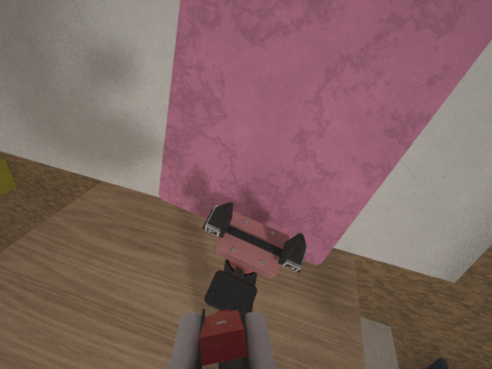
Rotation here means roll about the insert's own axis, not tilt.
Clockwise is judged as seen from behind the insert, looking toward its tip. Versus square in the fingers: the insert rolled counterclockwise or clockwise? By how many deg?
Counterclockwise, 9 degrees

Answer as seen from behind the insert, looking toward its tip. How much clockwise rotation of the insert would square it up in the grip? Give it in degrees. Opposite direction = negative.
9

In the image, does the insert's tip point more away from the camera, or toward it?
Away

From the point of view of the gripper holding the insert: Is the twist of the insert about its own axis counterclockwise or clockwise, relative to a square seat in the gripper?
Counterclockwise
